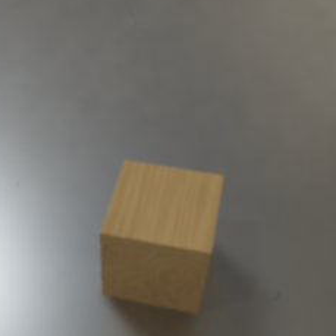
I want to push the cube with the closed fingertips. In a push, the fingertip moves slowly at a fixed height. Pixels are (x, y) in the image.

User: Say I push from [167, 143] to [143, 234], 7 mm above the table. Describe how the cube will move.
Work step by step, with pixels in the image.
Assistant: In the image, it goes mostly down.
The center of mass is at [160, 236]. Projected to the push's height, it's at [159, 254].
The push's line passes left of the center of mass.
Pushing down, left of the center of mass, turns it counterclockwise.
Answer: It slides, and turns counterclockwise by about 15° (seen from above).
